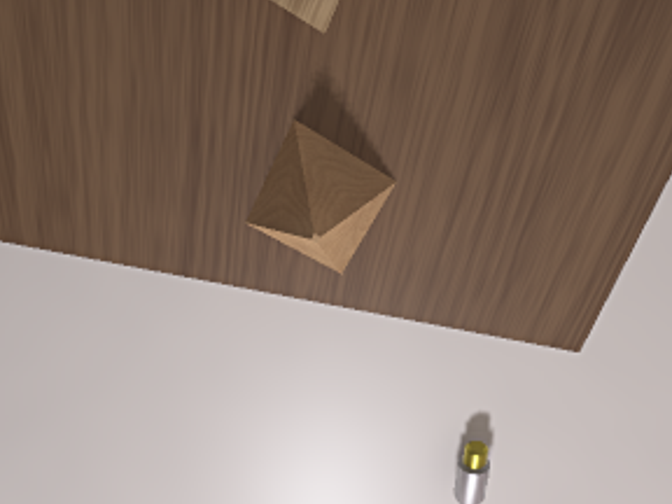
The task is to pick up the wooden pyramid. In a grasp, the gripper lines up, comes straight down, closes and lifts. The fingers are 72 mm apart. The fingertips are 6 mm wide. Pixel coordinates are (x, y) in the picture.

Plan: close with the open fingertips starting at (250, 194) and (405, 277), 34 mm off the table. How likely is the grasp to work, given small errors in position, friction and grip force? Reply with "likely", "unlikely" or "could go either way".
could go either way
